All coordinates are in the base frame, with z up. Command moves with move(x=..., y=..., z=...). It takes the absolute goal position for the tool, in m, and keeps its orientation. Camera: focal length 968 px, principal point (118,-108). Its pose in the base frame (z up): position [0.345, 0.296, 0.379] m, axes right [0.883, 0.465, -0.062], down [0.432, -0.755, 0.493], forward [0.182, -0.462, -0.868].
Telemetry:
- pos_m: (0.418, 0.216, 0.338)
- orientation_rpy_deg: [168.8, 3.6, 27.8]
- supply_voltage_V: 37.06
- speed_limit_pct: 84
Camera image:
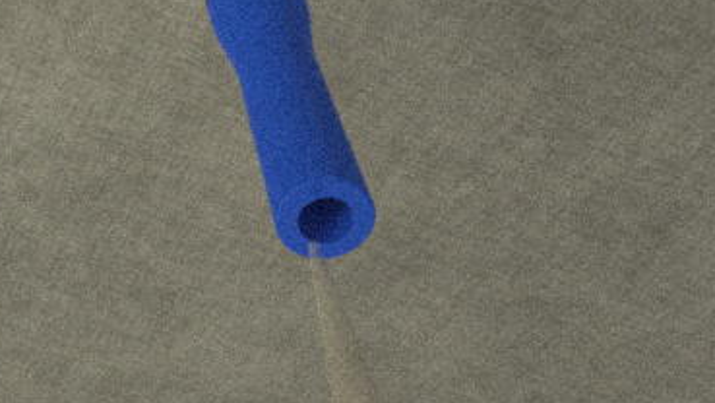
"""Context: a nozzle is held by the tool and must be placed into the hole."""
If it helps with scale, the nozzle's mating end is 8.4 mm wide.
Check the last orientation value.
[168.8, 3.6, 27.8]
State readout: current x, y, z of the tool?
(0.418, 0.216, 0.338)
